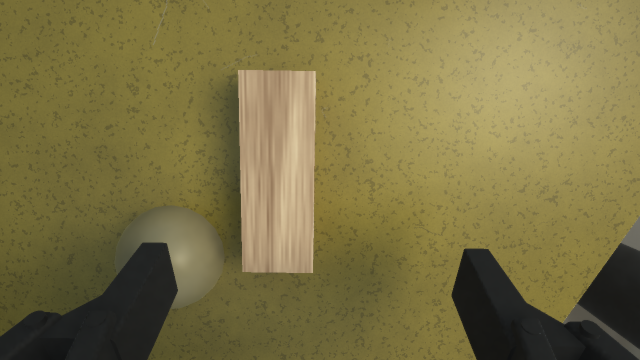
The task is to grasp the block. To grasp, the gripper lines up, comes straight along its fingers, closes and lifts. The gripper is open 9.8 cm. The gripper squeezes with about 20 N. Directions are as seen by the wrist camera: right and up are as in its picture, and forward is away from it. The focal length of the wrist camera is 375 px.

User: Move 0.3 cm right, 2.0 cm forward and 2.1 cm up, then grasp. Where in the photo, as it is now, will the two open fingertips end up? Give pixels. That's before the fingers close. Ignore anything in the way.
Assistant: (198, 203) and (445, 208)

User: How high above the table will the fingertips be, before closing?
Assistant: 1.6 cm

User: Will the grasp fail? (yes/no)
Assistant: no
